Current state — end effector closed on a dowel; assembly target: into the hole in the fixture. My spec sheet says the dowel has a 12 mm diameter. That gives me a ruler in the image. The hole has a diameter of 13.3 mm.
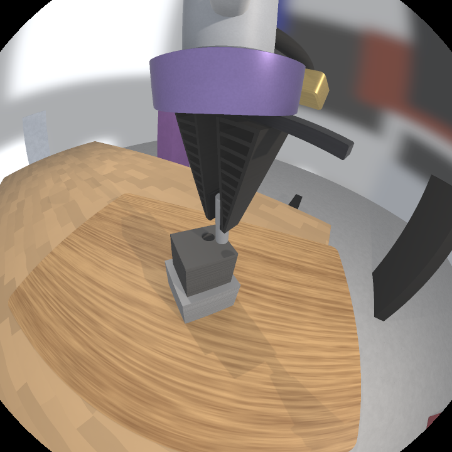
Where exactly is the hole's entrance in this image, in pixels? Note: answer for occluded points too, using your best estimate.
(208, 236)

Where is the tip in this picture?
(221, 239)

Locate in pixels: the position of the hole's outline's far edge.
(209, 232)

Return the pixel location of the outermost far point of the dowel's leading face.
(222, 235)

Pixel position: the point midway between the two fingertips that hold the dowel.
(221, 220)

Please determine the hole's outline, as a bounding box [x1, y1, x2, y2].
[202, 232, 214, 240]

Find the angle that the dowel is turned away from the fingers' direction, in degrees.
0°

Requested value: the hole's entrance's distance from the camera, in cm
18.5 cm

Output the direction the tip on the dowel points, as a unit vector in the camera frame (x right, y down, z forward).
[-0.04, 0.66, 0.75]

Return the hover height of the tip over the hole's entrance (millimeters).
10 mm

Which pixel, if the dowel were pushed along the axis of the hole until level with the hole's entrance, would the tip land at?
(220, 247)

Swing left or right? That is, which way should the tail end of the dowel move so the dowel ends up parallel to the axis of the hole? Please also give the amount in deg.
right, 5°

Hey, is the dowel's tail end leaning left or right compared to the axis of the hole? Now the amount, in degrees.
left, 5°

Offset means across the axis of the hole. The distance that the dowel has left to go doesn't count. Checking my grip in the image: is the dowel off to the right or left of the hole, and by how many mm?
Right, 14 mm

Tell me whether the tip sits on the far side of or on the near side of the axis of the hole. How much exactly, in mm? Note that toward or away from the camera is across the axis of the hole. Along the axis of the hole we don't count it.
near side, 14 mm

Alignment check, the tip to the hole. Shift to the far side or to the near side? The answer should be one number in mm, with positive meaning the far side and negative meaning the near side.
14
